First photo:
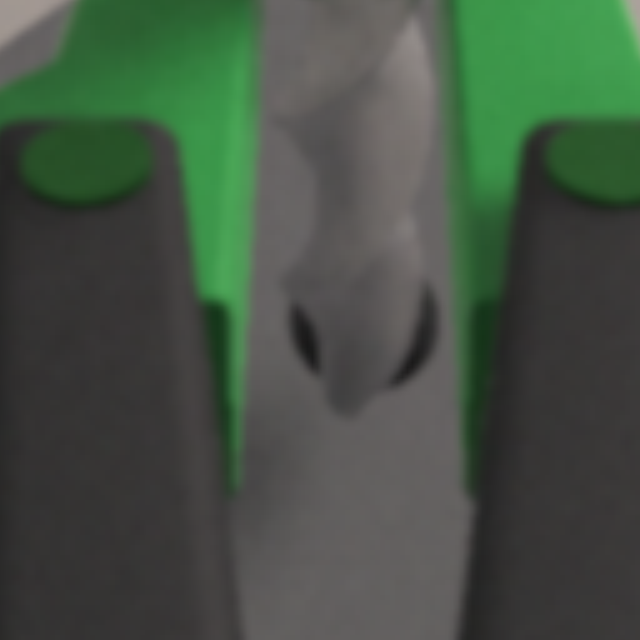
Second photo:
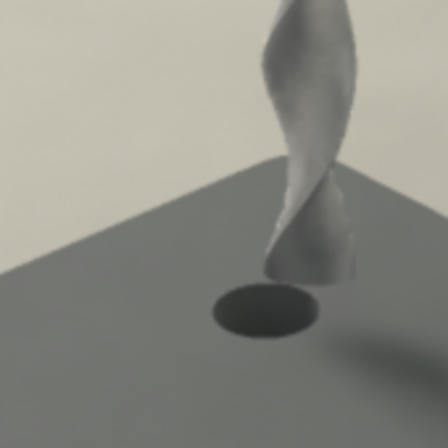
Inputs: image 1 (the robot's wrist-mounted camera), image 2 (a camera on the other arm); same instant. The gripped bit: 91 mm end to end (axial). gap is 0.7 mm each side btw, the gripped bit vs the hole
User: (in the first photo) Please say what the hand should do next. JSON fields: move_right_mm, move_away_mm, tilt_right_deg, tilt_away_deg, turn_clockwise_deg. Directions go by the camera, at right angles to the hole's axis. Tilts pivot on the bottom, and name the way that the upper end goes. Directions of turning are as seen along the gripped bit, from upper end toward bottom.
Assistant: {"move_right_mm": 0.7, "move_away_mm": 4.3, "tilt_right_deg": 3, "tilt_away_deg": 1, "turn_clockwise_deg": 0}
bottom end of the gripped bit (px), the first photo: [349, 353]
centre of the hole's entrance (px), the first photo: [364, 319]
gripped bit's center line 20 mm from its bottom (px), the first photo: [349, 215]
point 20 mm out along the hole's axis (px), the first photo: [381, 180]
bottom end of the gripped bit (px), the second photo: [310, 274]
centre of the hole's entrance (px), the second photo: [266, 310]
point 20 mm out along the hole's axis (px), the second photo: [261, 115]
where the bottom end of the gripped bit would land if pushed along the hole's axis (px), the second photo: [311, 316]
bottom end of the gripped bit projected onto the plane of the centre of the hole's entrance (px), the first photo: [346, 380]
